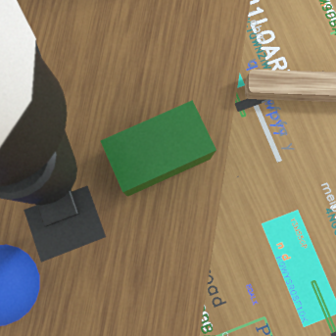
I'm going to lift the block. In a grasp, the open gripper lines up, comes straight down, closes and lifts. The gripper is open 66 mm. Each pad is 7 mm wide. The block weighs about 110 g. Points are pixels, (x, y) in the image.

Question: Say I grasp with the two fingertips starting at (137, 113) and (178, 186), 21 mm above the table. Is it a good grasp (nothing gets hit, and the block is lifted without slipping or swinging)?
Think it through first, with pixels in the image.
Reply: Way in: clear.
The fingers overlap it by 20 mm from their tips.
Width at the pads: 41 mm
Once gripped, the pads press on it about 5° from head-on.
Weight: about 110 g
Center of mass: (158, 150), 0 mm horizontally from the middle of where it's gripped
The pads can hold that.
Answer: Yes.
